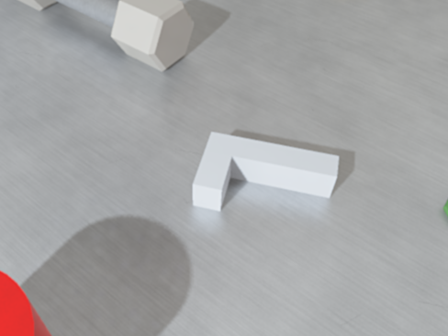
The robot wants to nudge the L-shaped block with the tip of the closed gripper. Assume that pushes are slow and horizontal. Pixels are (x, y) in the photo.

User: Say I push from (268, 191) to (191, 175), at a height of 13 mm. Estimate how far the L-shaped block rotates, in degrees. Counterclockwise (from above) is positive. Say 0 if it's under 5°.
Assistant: -17
